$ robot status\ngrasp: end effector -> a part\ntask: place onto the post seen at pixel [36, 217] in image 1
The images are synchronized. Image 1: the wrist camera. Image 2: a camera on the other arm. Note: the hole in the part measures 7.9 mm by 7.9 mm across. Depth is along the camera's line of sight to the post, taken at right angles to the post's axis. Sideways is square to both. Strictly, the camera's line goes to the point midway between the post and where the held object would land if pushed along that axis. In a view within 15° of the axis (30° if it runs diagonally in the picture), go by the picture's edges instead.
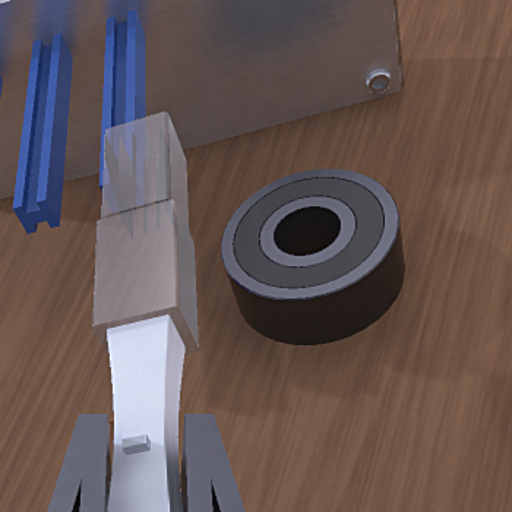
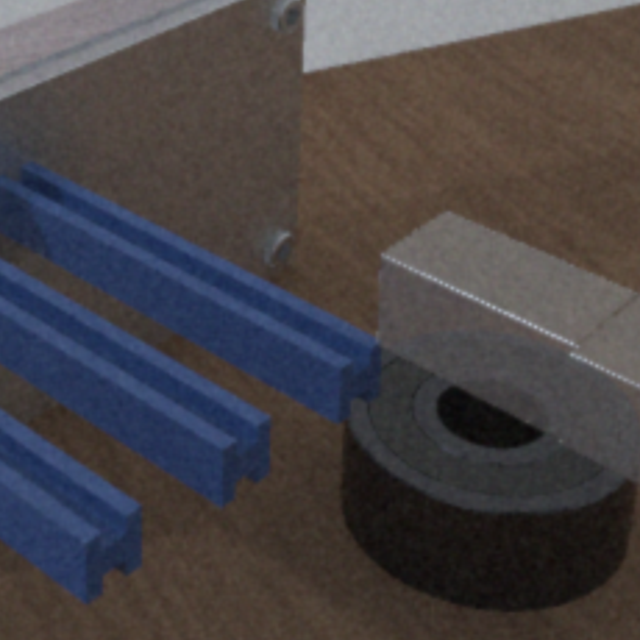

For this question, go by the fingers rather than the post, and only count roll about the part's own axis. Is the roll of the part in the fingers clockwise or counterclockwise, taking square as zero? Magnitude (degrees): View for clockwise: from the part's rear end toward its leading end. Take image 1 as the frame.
19.5 degrees counterclockwise

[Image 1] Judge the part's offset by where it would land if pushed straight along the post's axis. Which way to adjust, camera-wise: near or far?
Far.

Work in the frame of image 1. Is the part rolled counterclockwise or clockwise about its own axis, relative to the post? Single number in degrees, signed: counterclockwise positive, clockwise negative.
1.4

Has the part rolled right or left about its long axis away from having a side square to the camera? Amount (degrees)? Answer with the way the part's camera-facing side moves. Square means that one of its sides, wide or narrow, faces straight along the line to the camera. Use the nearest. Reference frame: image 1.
19.5 degrees left

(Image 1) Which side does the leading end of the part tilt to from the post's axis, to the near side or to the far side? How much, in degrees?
0.0 degrees
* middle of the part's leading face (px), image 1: [146, 145]
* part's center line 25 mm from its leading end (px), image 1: [146, 238]
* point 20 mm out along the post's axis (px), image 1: [29, 288]
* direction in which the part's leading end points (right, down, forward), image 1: [0.00, -0.83, 0.56]
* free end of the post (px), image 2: [246, 462]
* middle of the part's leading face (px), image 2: [411, 277]
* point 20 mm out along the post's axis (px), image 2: [405, 560]
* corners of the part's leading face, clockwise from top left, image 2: [379, 252], [447, 207], [441, 300], [375, 348]
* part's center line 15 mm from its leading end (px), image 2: [528, 332]
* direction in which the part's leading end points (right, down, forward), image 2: [-0.70, -0.27, 0.66]
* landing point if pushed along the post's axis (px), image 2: [410, 276]
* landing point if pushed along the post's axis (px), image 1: [146, 145]
